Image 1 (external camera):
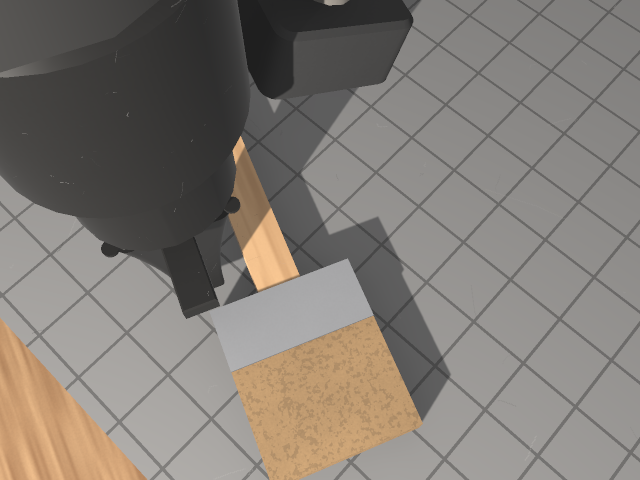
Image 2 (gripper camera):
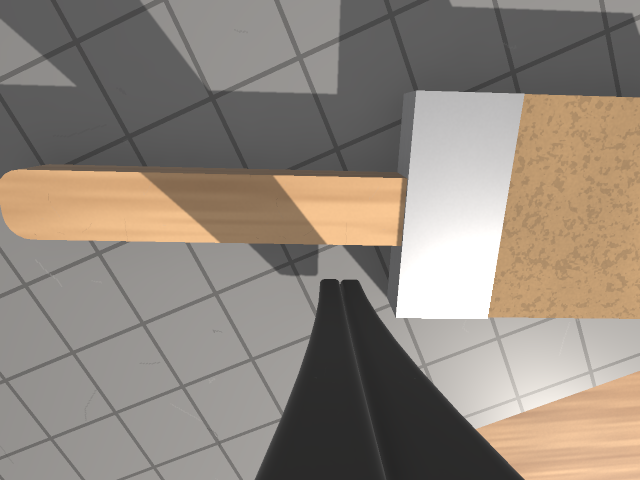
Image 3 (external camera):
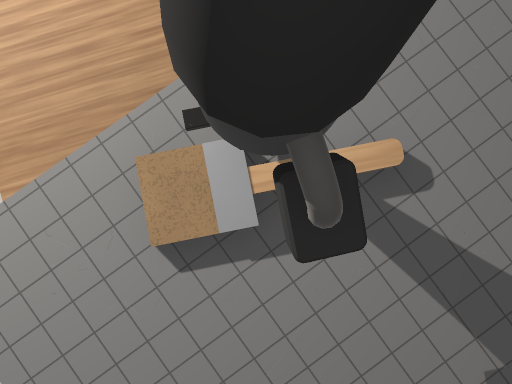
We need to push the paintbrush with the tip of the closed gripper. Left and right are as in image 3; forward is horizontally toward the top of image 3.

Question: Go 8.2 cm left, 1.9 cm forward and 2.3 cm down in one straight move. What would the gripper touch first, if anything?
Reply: The paintbrush
